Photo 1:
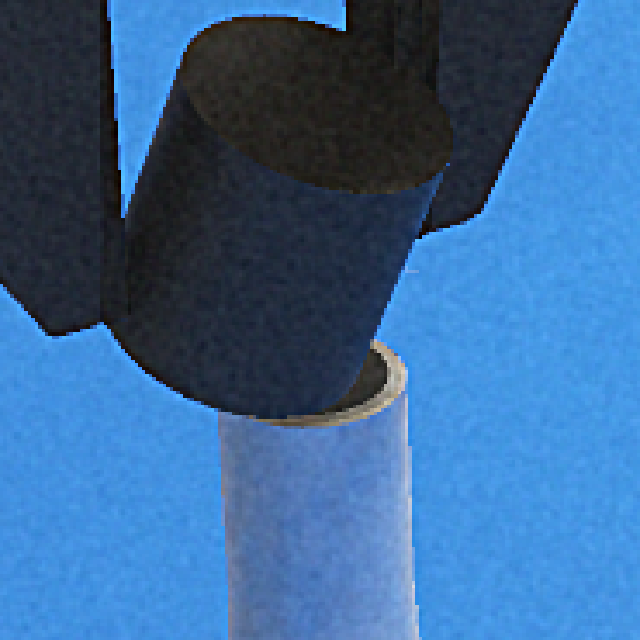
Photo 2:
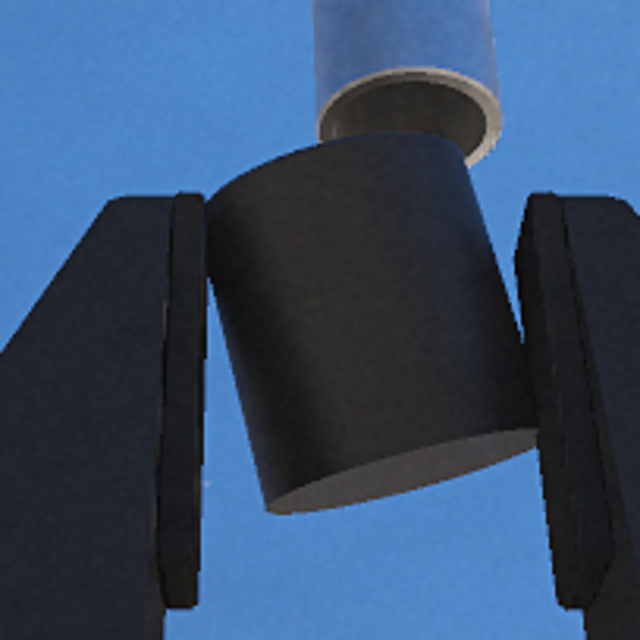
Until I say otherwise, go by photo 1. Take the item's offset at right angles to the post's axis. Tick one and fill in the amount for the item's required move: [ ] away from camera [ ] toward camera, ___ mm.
Away from camera, 1.7 mm
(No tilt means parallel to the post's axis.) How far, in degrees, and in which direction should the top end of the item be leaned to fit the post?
20° to the left
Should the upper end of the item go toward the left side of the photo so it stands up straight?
Yes
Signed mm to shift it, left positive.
-4.3 mm
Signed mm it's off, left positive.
4.3 mm
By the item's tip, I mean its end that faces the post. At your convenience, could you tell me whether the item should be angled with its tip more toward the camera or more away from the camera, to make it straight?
Toward
